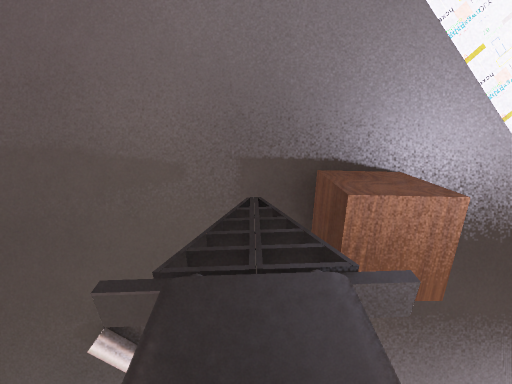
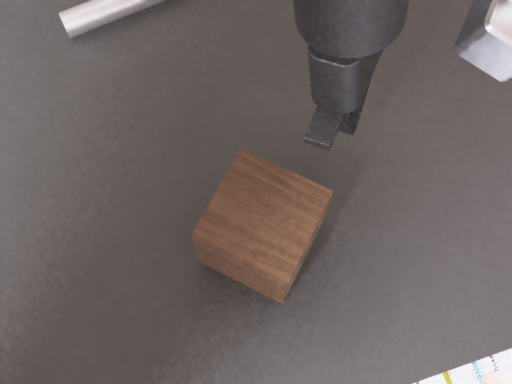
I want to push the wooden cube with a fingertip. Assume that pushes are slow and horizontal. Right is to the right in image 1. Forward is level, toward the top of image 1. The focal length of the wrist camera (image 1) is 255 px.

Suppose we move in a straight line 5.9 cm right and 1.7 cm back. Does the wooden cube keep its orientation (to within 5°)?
Yes.
